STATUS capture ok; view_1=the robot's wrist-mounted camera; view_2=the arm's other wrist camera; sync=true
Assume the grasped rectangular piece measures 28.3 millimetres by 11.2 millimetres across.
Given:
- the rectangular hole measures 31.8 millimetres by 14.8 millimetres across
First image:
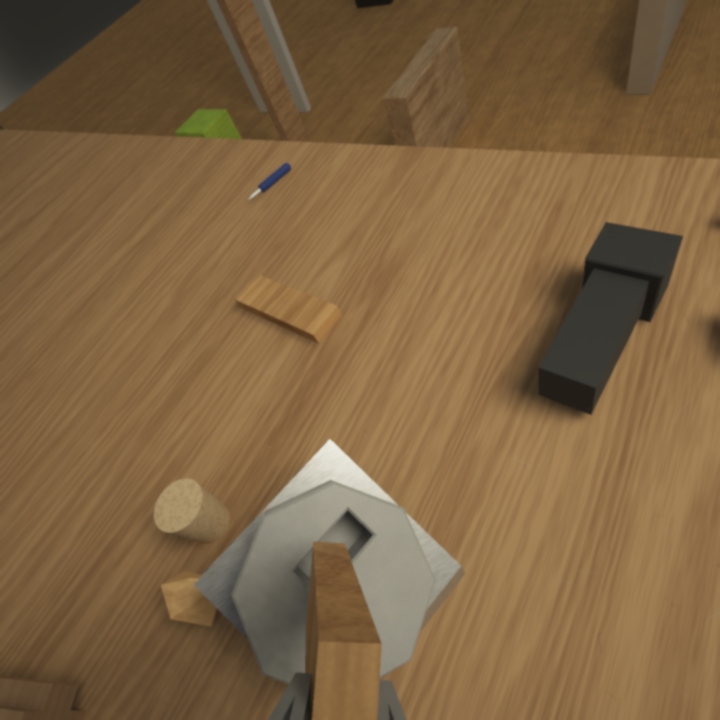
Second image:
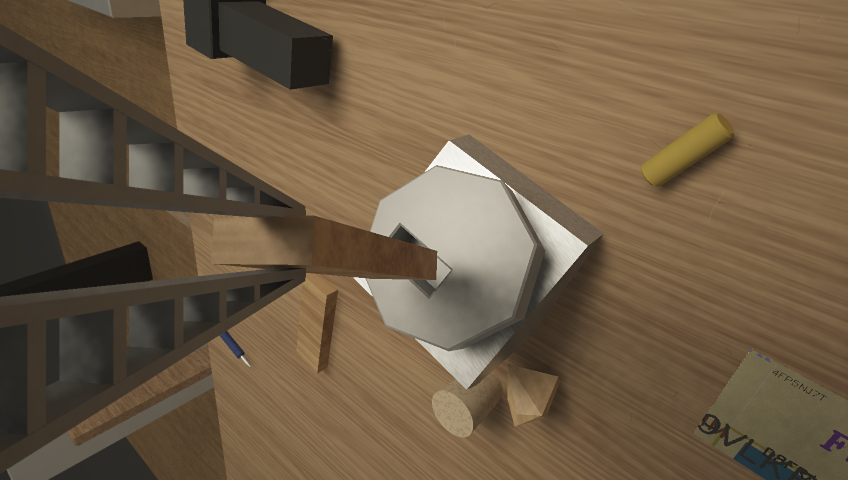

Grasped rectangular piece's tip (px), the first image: (325, 584)
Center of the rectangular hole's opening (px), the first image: (334, 553)
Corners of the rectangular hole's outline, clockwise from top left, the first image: (347, 510), (373, 535), (319, 598), (293, 572)
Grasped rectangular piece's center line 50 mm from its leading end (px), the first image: (332, 642)
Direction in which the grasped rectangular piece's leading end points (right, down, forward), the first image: [-0.11, 0.17, 0.98]
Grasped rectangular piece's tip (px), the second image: (402, 265)
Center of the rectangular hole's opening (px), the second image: (414, 259)
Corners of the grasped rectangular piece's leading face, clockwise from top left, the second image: (370, 250), (437, 250), (436, 280), (369, 278)
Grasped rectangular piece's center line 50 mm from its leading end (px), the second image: (340, 254)
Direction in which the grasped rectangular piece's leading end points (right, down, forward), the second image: [0.34, 0.11, 0.93]
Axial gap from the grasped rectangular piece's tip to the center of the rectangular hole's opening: 25.4 mm
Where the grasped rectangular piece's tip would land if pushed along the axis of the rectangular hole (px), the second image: (426, 270)
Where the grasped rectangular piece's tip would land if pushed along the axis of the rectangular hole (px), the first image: (321, 568)
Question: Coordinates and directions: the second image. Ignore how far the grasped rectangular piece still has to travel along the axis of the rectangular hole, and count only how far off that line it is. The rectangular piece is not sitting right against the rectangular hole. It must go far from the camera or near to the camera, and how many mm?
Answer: Far from the camera, by 6.8 mm.
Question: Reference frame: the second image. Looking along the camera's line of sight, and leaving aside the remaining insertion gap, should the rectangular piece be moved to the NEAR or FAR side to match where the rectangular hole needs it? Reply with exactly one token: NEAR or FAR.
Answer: FAR
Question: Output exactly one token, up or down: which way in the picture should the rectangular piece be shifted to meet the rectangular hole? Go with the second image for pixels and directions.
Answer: up
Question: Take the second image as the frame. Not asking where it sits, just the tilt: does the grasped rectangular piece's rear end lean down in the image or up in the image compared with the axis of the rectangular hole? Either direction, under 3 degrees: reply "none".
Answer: none
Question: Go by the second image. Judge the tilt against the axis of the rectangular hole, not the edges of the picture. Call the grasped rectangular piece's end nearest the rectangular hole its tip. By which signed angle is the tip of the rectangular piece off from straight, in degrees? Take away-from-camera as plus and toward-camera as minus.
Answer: +2°
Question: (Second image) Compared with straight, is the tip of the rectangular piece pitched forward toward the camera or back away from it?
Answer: The tip is pitched back away from the camera.
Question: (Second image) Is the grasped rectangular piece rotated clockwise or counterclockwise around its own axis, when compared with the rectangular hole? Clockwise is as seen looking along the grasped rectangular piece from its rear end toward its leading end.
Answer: Counterclockwise
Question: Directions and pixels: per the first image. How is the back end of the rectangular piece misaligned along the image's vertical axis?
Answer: Tilted down
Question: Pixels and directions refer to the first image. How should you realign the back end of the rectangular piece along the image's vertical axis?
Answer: Tilt it up
